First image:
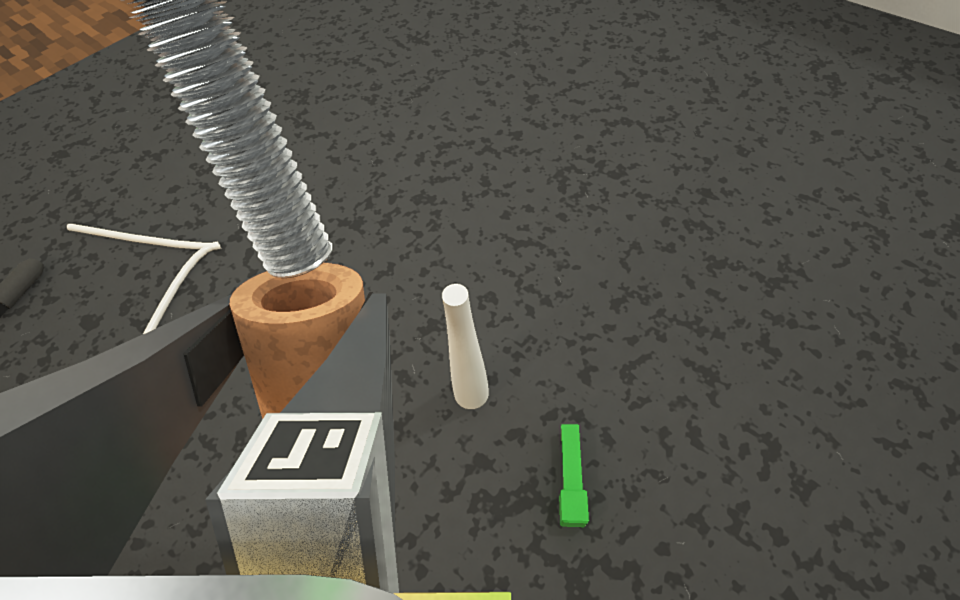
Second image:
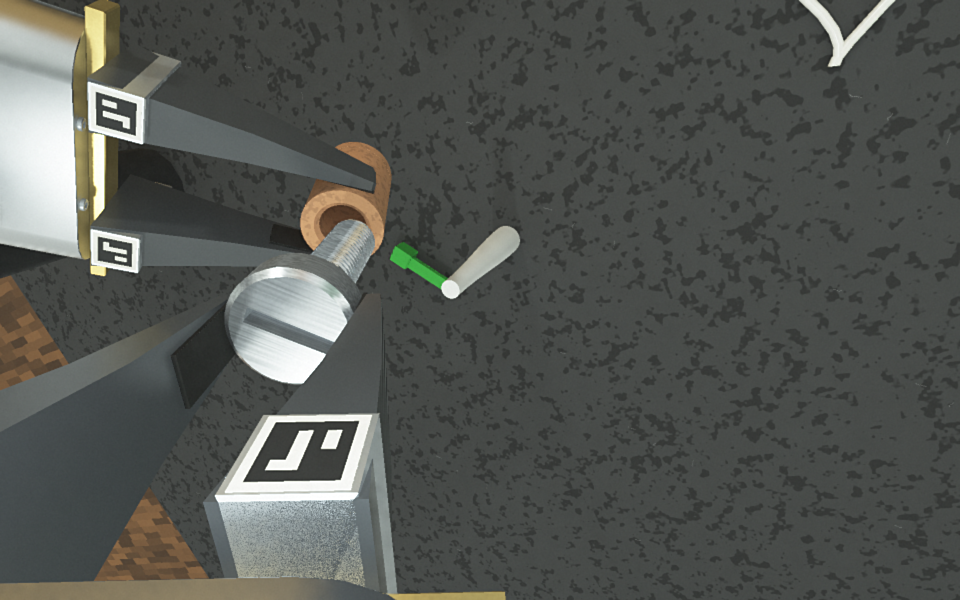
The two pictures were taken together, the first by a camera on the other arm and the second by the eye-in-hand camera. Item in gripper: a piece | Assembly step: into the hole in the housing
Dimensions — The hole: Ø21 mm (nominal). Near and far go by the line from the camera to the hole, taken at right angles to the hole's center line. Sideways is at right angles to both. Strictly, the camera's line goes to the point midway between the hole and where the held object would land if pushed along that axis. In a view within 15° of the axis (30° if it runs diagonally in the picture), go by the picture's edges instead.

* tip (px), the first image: (300, 259)
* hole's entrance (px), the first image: (298, 289)
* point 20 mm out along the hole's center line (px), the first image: (284, 224)
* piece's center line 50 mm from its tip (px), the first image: (215, 84)
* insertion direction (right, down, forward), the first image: [0.01, 0.87, 0.49]
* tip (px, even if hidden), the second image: (353, 240)
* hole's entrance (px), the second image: (342, 228)
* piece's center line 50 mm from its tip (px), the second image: (324, 281)
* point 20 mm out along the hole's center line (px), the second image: (336, 251)
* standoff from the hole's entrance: 6.9 mm
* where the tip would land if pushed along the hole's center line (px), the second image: (355, 232)
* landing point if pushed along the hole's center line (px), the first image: (304, 280)
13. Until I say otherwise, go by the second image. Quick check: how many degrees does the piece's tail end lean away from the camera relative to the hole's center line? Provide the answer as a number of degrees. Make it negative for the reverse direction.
-10.7
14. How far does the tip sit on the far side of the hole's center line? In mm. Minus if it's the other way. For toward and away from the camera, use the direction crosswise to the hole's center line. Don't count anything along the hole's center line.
0.5
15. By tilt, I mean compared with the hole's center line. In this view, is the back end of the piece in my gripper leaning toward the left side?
Yes
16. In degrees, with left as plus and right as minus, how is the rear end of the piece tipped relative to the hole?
+7.5°
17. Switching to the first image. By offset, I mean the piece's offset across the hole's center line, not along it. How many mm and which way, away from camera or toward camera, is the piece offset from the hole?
5.2 mm away from the camera.
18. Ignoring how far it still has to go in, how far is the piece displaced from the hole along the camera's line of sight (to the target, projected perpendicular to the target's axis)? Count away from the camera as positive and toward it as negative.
+5.2 mm
